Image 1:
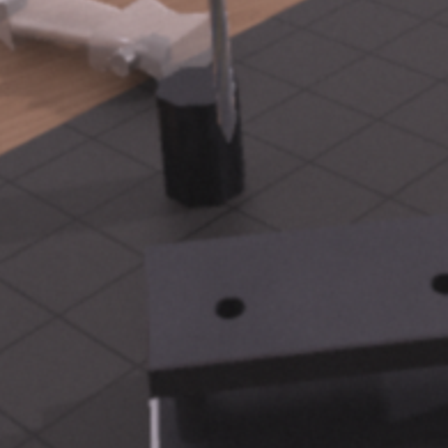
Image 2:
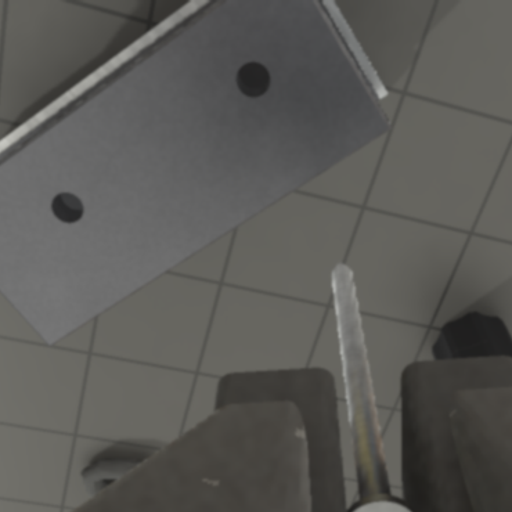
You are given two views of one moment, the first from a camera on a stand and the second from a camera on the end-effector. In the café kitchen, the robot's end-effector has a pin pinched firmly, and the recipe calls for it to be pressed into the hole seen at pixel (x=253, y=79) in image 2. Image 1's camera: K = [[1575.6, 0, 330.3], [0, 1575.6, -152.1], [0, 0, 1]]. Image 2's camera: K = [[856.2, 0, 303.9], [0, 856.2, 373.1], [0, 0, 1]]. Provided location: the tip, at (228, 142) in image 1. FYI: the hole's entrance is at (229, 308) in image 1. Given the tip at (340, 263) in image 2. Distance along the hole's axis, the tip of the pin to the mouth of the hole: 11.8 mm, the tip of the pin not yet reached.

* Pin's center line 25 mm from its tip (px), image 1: (217, 11)
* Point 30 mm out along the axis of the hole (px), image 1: (216, 149)
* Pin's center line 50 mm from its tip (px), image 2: (373, 485)
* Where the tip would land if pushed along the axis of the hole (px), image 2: (336, 232)
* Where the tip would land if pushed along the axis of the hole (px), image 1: (233, 199)

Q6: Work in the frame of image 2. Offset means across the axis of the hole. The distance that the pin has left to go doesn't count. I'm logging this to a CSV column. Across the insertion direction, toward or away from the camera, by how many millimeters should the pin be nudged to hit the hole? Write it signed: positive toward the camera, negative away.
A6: 22.3

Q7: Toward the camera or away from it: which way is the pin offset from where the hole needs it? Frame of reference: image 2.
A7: Away

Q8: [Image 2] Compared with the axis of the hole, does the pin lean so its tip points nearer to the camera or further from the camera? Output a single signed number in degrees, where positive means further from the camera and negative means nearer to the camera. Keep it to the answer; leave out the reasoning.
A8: 0

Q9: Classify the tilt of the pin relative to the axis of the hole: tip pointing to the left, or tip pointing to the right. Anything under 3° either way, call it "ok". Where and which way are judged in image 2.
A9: ok

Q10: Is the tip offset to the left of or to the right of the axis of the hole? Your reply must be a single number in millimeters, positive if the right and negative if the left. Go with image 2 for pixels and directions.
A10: +11.3

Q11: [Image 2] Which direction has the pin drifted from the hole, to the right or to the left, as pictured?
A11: It has drifted to the right.
